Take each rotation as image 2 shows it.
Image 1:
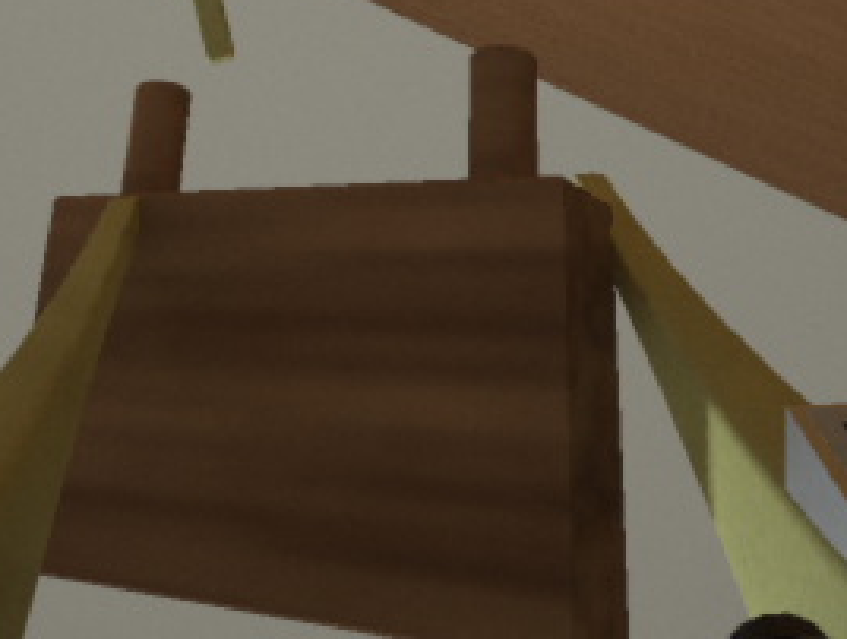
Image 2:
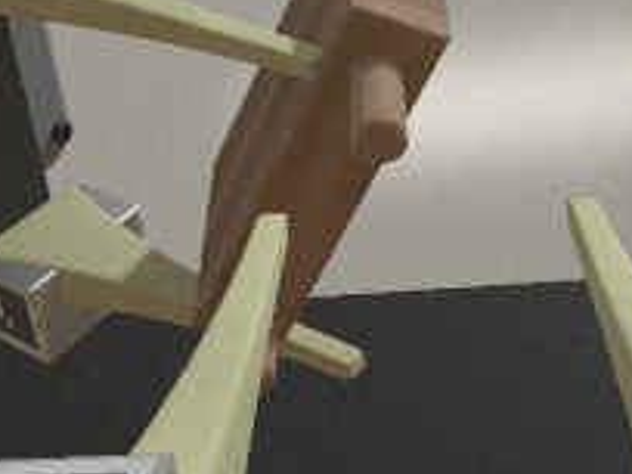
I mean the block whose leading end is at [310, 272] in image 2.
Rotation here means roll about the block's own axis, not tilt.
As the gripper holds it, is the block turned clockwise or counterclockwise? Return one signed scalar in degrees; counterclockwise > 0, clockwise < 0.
-28.6
